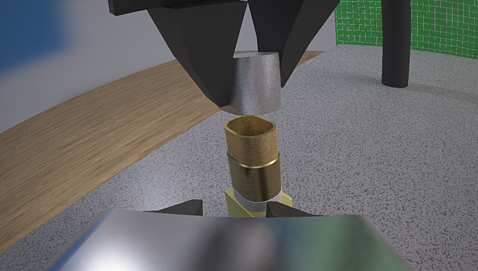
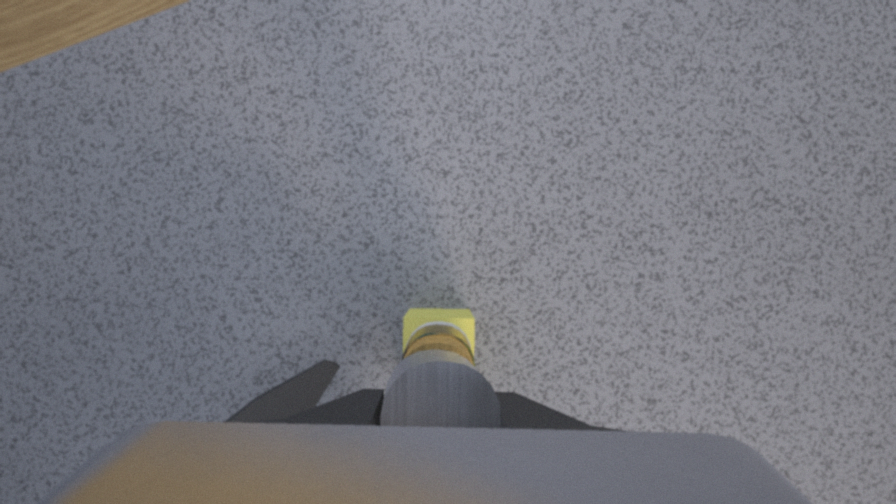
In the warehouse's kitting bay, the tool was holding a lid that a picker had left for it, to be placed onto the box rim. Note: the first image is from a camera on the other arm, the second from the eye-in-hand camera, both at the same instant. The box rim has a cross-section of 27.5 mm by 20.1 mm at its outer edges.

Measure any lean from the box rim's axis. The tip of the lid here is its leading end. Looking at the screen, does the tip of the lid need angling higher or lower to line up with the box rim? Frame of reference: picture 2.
Higher
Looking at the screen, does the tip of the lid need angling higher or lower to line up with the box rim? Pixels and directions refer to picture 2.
Higher
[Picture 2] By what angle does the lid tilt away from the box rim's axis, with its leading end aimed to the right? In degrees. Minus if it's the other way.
-4
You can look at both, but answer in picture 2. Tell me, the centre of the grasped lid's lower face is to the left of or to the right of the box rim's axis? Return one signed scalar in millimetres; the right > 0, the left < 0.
0
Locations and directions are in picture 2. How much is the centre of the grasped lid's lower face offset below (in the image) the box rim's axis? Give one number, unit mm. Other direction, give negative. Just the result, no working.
+2
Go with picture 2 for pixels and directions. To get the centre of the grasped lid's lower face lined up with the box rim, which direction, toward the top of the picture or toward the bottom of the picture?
up
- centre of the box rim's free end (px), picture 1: (249, 125)
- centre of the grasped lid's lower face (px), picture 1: (248, 105)
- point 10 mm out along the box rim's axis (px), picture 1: (247, 105)
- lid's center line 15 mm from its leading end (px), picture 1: (245, 72)
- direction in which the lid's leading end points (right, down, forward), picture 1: [0.10, 0.93, 0.36]
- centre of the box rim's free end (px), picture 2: (437, 395)
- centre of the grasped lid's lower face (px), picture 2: (434, 415)
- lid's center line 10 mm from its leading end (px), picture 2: (436, 425)
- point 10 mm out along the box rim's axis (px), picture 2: (436, 406)
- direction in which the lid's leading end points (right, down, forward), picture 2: [-0.08, 0.08, 0.99]
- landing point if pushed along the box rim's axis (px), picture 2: (435, 404)
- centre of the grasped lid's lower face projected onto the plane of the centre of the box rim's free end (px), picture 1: (251, 126)
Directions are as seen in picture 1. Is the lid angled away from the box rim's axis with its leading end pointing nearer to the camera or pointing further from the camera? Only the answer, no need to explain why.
nearer
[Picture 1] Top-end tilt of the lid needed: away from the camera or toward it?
The top end needs tilting 5° toward the camera.
